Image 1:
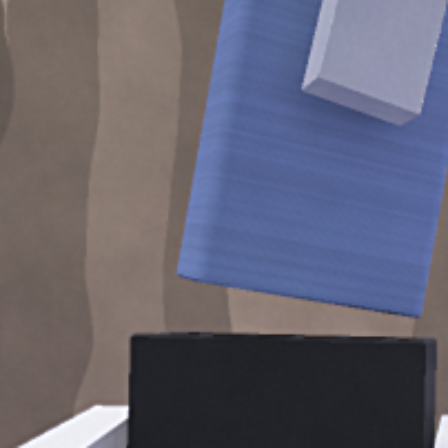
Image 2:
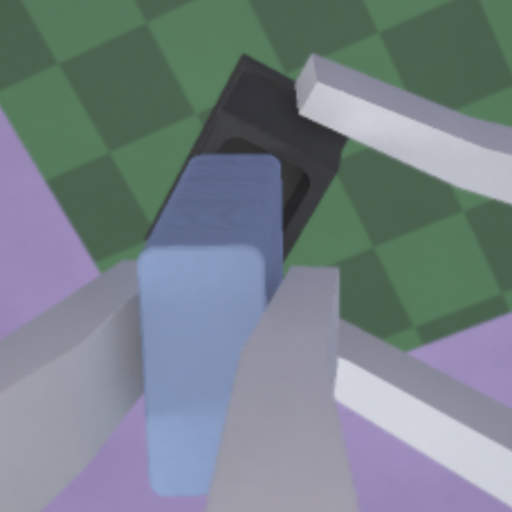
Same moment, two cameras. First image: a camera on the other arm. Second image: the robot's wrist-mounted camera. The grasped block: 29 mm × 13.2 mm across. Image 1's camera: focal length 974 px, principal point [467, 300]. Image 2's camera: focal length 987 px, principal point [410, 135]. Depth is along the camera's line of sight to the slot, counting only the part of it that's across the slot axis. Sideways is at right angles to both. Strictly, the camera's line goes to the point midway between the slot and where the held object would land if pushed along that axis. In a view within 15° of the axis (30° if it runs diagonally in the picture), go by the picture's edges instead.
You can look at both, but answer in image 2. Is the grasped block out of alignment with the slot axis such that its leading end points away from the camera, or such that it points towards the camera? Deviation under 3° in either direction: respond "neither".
away

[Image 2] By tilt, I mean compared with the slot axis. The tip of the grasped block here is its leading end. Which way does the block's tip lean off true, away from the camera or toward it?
Away

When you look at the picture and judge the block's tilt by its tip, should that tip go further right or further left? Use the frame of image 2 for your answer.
The tip should go further right.

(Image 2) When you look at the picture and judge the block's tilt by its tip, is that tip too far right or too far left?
The tip is too far left.

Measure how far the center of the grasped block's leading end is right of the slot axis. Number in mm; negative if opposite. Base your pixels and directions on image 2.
2.2

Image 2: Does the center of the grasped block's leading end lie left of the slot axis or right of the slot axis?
right

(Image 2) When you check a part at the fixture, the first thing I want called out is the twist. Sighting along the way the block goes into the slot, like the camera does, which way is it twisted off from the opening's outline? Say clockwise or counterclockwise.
counterclockwise

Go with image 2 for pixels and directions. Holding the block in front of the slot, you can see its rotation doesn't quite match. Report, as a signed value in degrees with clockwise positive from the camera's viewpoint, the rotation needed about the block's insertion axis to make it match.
+29 degrees

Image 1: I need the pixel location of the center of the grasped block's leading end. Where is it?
[300, 297]

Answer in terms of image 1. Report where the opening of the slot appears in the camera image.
[294, 335]

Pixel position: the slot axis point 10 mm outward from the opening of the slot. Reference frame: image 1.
[297, 256]

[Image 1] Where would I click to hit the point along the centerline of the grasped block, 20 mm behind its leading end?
[328, 139]

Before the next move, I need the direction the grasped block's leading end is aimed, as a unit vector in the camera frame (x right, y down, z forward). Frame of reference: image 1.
[-0.17, 0.98, 0.00]

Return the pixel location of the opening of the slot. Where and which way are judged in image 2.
[227, 235]

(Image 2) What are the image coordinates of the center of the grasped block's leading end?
[237, 250]

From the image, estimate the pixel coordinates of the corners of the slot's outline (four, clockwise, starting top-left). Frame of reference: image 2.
[229, 130], [316, 176], [226, 331], [142, 291]

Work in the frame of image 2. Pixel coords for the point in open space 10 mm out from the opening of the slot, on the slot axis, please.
[214, 266]

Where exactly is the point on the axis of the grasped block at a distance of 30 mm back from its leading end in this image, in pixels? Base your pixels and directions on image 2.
[215, 337]

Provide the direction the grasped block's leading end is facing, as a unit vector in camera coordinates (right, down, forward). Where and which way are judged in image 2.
[-0.08, -0.22, 0.97]

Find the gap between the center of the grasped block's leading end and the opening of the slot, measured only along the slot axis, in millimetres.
4.8 mm

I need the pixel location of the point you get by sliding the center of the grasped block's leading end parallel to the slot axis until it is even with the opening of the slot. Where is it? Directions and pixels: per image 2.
[242, 236]

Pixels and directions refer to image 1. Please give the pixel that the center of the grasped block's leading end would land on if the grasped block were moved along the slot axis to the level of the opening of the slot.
[299, 336]

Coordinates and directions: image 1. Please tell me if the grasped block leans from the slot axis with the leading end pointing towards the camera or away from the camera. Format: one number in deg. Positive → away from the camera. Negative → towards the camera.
3
